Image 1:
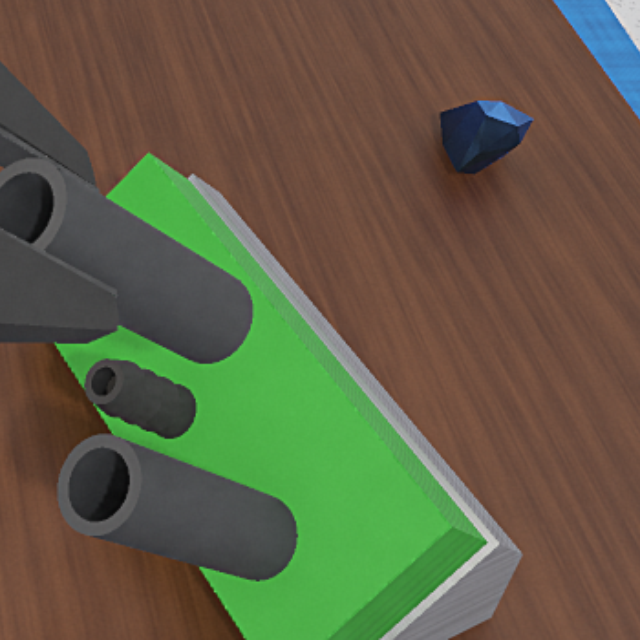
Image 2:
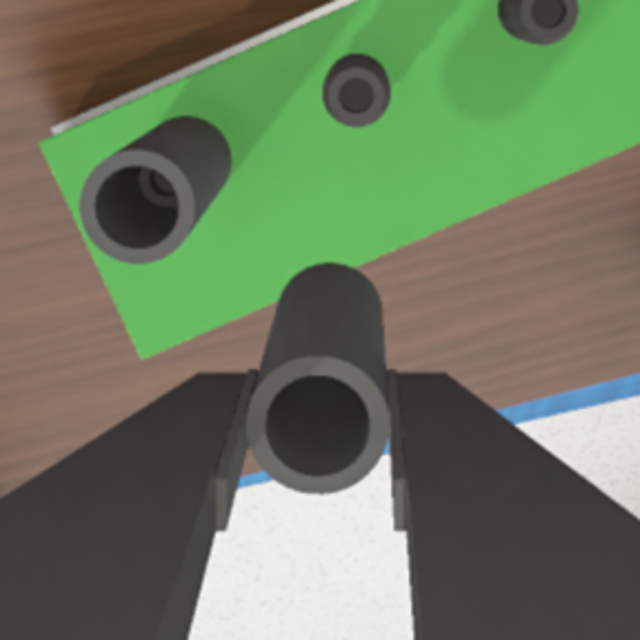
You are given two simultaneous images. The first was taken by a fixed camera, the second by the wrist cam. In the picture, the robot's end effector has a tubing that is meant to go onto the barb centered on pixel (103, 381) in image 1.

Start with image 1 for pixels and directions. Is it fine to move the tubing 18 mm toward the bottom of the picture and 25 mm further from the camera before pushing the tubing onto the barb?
Yes. It's already straight, so go ahead.
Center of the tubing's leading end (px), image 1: [212, 318]
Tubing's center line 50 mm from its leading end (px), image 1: [25, 214]
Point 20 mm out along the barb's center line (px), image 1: [37, 352]
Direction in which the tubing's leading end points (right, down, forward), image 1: [0.55, 0.34, 0.77]
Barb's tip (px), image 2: [356, 95]
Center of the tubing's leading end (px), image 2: [329, 314]
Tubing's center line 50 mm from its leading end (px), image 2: [318, 422]
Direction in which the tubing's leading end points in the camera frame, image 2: [0.00, -0.13, 0.99]
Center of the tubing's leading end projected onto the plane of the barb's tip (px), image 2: [332, 293]
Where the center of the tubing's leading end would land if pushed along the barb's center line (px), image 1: [253, 341]
